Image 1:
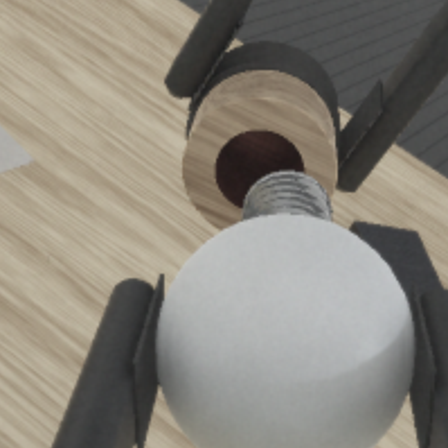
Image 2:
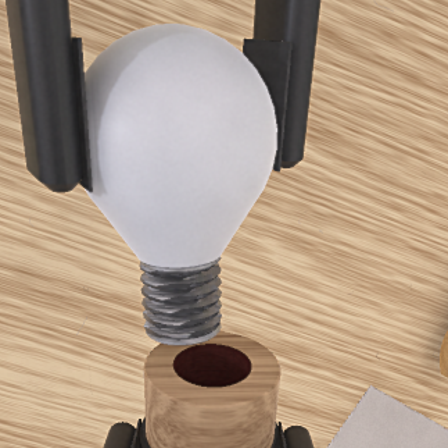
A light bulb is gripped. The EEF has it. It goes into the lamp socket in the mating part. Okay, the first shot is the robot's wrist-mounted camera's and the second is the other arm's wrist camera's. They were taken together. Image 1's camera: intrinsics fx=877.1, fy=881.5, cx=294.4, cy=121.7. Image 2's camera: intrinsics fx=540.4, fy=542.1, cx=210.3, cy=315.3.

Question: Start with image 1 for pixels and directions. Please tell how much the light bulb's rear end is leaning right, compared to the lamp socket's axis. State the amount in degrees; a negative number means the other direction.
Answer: 1
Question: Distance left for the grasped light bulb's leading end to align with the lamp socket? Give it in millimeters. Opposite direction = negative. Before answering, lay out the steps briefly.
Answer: Leading end at [287, 207], lamp socket at [259, 172]
Gap along the axis ≈ 8.7 mm
Pushed straight in, it lands at [288, 188]
Its miss has a component of 29.5 px right
Scale that way ≈ 5.09 px/mm
Offset = 29.5 / 5.09 = 5.8 mm
Final answer: 5.8
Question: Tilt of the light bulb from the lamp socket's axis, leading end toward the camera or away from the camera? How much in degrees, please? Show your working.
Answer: If it were straight, the light bulb would be seen about 26° from end-on
It's seen about 31° from end-on
Its rear end leans 31 - 26 = 5° away from the camera, so its leading end points toward the camera
Final answer: toward, 5 degrees
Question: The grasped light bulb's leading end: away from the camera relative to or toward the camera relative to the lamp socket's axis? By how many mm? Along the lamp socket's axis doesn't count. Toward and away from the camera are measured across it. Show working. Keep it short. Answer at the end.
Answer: Image 1: leading end at [287, 207], lamp socket at [259, 172]
Image 2: leading end at [183, 329], lamp socket at [212, 364]
Let g be the gap along the axis, d the offset away from image 1's camera, and s the offset to the right in image 1
s ≈ 5.8 mm
In image 1 it looks 6.1 mm out along the axis: 0.4 g + 0.91 d - 0.04 s = 6.1
In image 2 it looks 7.3 mm out along the axis: 0.84 g + 0.48 d - 0.26 s = 7.3
Solving: g = 8.7 mm, d = 3.1 mm
Final answer: away, 3.1 mm
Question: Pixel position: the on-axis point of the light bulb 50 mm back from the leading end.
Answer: [284, 396]
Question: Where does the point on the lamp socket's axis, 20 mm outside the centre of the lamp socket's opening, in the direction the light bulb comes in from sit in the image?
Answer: [254, 218]
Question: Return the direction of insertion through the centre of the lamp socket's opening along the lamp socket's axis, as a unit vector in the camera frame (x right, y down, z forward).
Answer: [0.01, -0.35, 0.94]
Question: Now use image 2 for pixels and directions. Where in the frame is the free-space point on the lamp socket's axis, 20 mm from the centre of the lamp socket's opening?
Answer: [215, 282]
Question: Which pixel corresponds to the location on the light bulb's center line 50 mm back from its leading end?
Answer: [171, 75]
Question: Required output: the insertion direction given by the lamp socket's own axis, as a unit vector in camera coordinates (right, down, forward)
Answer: [-0.03, 0.88, 0.47]
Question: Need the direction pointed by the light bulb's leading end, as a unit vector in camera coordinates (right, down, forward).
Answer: [0.02, 0.91, 0.41]
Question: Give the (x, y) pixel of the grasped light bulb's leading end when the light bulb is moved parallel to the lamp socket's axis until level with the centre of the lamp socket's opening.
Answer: [183, 363]
